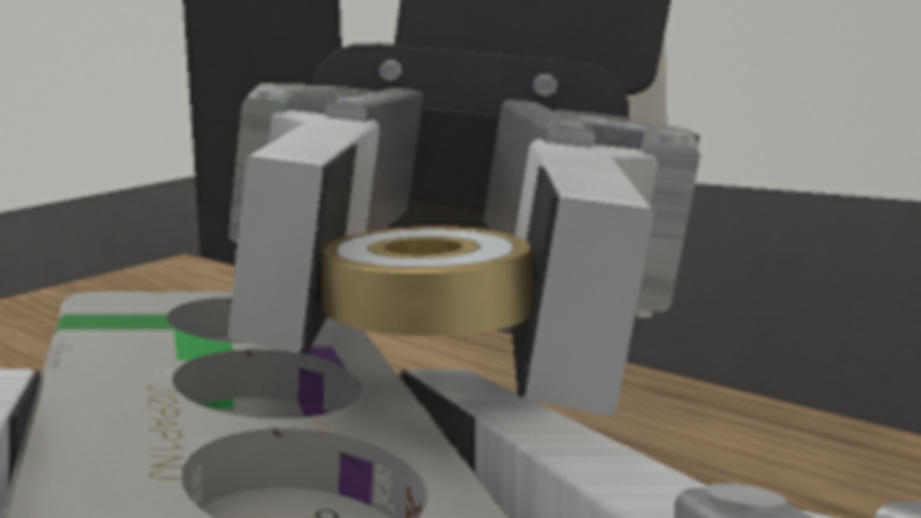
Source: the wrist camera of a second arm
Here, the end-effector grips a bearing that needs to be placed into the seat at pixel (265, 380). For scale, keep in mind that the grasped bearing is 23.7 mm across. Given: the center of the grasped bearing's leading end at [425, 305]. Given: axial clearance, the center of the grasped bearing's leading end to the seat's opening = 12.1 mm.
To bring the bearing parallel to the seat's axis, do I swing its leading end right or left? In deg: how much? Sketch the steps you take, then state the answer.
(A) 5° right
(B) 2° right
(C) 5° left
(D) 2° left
Leading end at [425, 305]
10 mm back along its center line: [421, 223]
If it were straight, that would be at [429, 223]
The difference has a component of 7.8 px left
At about 8.94 px/mm, that's 7.8 / 8.94 = 0.9 mm
Its back end leans asin(0.9 / 10) = 5° that way, so its leading end points right
Answer: C
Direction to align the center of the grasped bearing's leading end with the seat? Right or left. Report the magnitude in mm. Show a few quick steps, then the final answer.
Leading end at [425, 305], seat at [265, 380]
Gap along the axis ≈ 12.1 mm
Pushed straight in, it lands at [419, 402]
Its miss has a component of 155.3 px right
Scale that way ≈ 8.24 px/mm
Offset = 155.3 / 8.24 = 18.8 mm
Answer: left, 18.8 mm
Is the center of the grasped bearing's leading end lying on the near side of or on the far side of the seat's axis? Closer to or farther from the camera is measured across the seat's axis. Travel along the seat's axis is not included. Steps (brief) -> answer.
Leading end at [425, 305], seat at [265, 380]
Gap along the axis ≈ 12.1 mm
Pushed straight in, it lands at [419, 402]
Its miss has a component of 8.7 px to the near side
Scale that way ≈ 2.99 px/mm
Offset = 8.7 / 2.99 = 2.9 mm
Answer: near side
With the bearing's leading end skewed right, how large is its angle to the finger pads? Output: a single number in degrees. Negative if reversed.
10
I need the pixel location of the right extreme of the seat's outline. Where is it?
[361, 388]
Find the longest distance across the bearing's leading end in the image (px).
210 px
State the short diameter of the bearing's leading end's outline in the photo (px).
55 px
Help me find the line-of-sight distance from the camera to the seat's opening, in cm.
12.0 cm
